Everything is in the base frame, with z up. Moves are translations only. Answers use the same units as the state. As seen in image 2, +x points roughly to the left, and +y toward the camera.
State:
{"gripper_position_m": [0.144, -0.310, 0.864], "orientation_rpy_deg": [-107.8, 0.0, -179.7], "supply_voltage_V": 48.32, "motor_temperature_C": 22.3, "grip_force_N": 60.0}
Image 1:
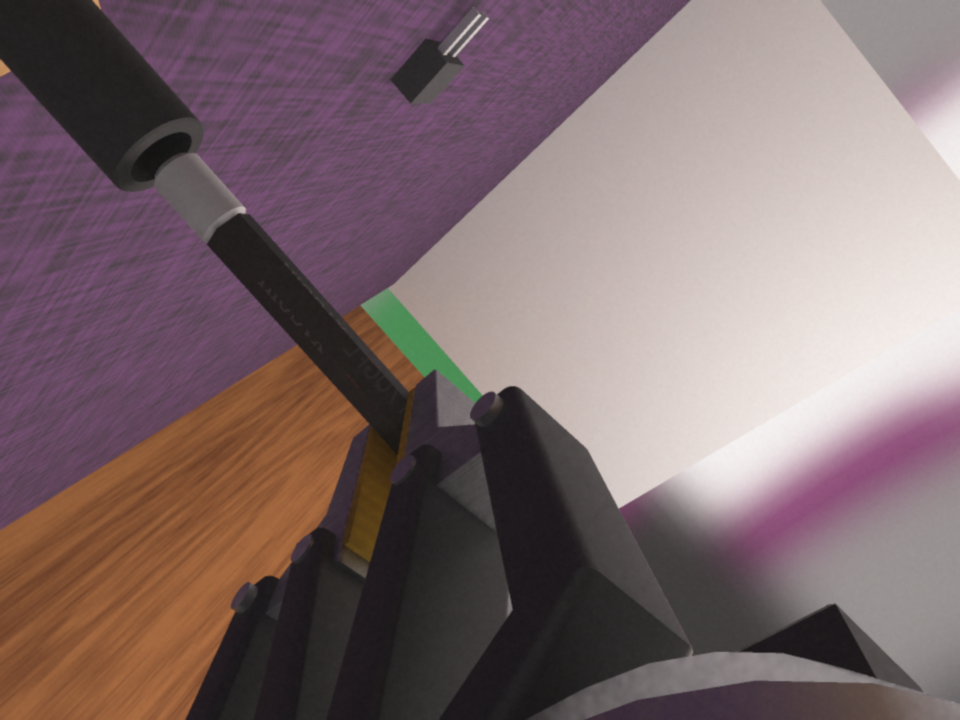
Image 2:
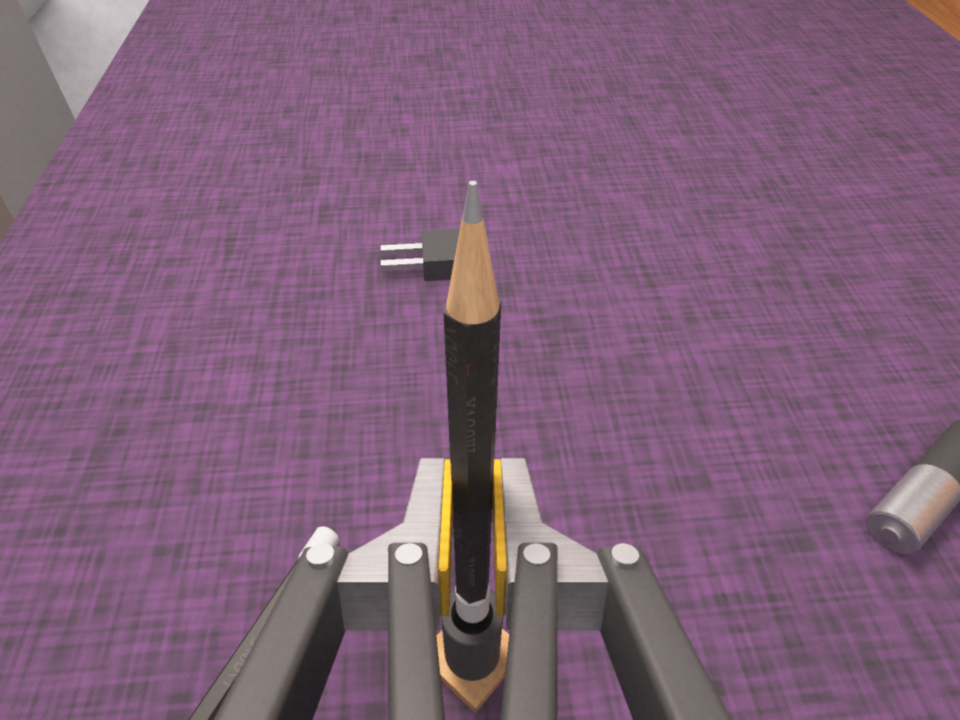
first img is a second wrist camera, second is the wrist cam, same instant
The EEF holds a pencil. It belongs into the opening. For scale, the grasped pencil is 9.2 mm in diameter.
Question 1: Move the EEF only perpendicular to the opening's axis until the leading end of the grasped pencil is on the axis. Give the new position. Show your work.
Now at [0.144, -0.310, 0.864]
Move by [0.000, 0.001, 0.000]
x: 0.144 + 0.000 = 0.144
y: -0.310 + 0.001 = -0.309
z: 0.864 + 0.000 = 0.864
Final answer: [0.144, -0.309, 0.864]

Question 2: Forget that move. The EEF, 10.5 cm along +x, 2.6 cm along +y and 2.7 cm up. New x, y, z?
[0.249, -0.284, 0.891]
